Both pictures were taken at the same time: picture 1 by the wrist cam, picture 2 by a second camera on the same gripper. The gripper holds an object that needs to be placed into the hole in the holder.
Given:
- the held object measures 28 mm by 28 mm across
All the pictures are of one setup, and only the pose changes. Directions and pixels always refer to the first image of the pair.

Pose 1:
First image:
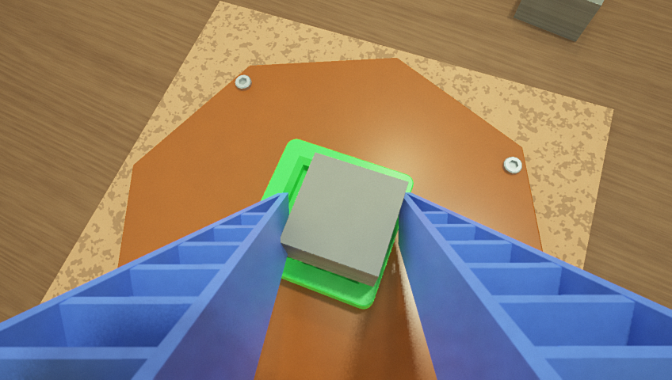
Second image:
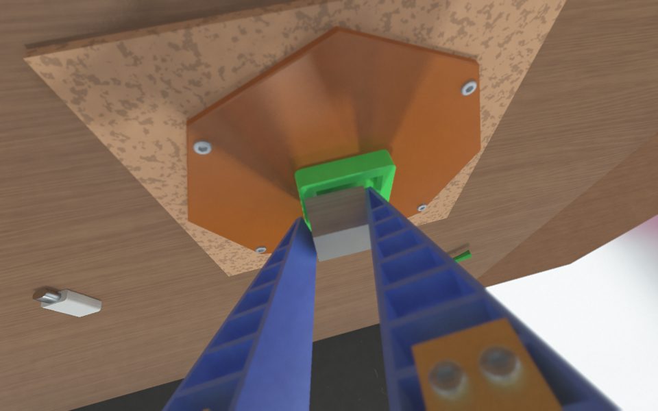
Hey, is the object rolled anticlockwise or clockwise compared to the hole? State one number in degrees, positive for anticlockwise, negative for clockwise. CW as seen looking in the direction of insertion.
1

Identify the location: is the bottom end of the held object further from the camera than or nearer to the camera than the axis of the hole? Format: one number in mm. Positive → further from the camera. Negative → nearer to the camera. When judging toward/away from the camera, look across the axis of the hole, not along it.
-6.5
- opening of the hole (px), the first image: (327, 216)
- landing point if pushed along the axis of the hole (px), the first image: (345, 232)

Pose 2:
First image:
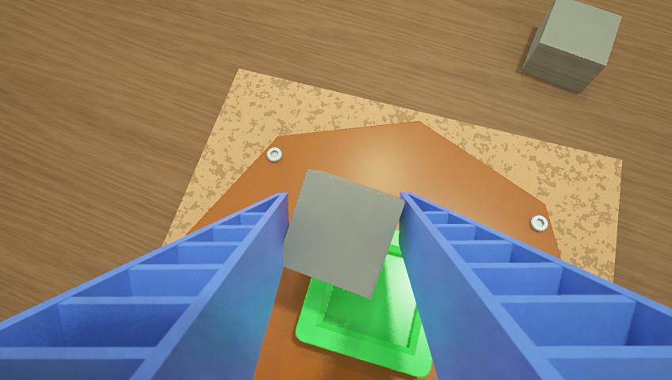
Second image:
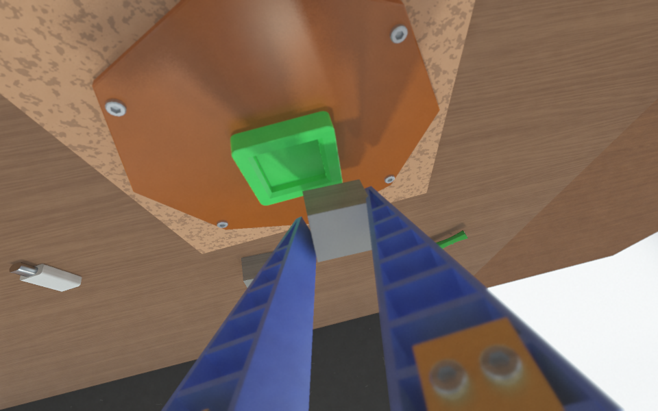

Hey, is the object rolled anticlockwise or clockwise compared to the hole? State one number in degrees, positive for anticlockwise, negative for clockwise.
-4

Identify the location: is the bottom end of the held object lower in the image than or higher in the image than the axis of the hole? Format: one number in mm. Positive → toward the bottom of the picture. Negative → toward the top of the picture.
-18.5
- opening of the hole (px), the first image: (376, 290)
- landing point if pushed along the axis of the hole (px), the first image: (347, 238)

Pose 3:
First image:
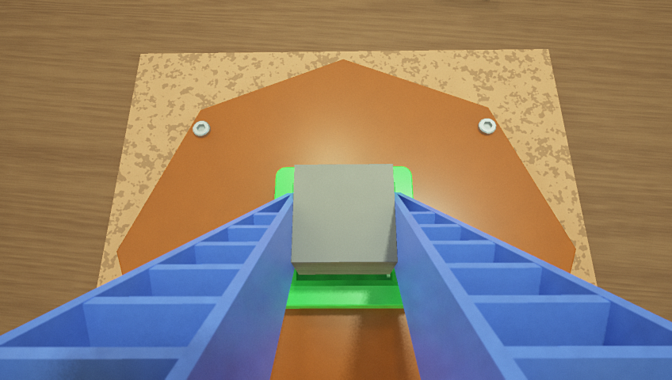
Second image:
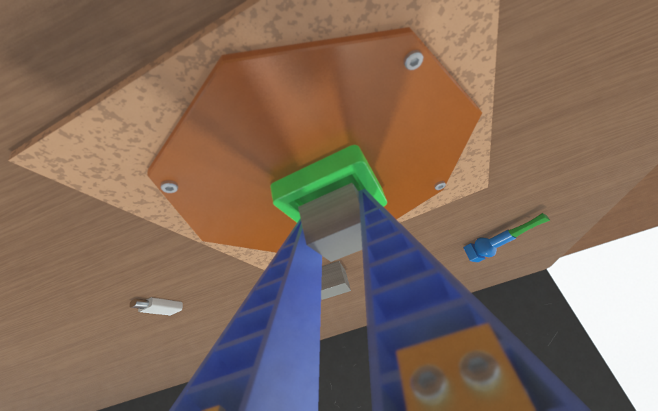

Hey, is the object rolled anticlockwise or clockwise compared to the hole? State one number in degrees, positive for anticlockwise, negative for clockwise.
0

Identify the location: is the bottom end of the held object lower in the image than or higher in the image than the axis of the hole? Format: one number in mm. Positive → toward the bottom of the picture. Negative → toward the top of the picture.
0.0
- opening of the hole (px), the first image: (344, 231)
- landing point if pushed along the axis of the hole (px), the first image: (344, 231)

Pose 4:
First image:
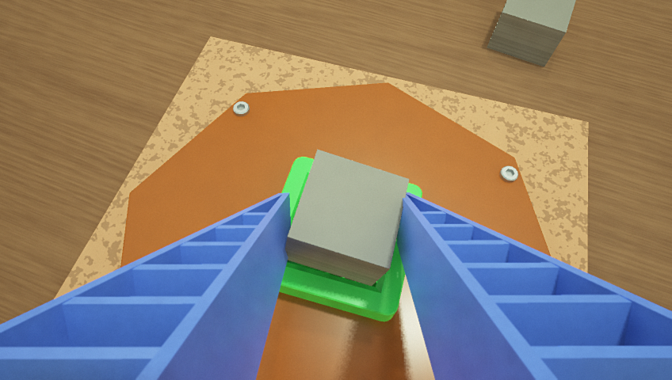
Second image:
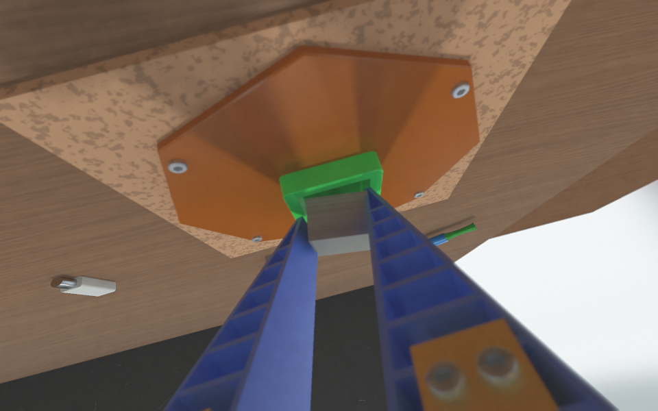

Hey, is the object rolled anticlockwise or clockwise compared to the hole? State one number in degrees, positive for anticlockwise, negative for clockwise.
1

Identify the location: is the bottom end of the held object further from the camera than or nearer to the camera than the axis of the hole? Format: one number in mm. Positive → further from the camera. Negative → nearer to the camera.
-2.3
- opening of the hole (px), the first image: (341, 228)
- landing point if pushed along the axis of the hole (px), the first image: (339, 234)

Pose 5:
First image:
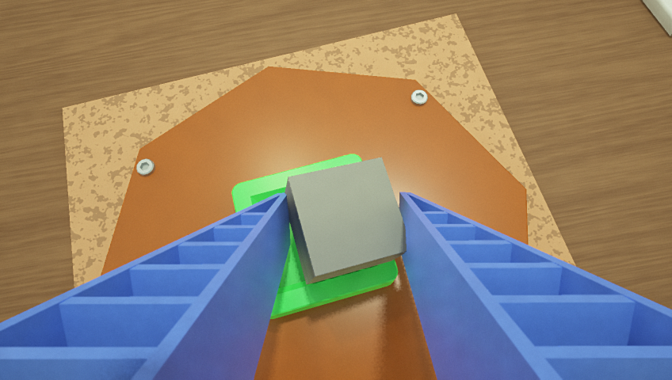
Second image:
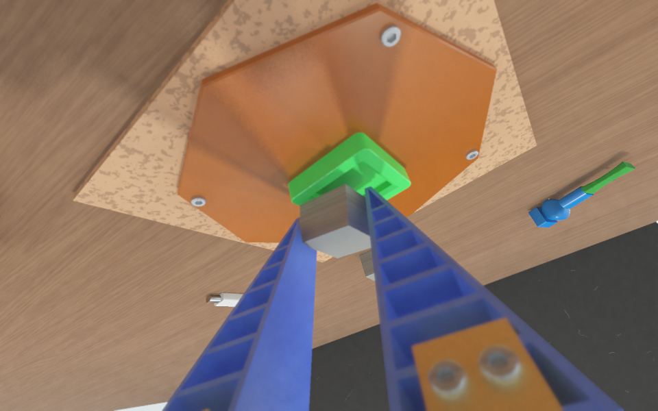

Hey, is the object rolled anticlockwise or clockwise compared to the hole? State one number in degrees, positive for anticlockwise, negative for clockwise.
1

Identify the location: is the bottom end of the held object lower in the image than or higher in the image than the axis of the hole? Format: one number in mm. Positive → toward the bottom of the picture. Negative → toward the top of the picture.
1.2
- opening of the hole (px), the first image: (311, 229)
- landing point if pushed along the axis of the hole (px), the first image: (337, 233)
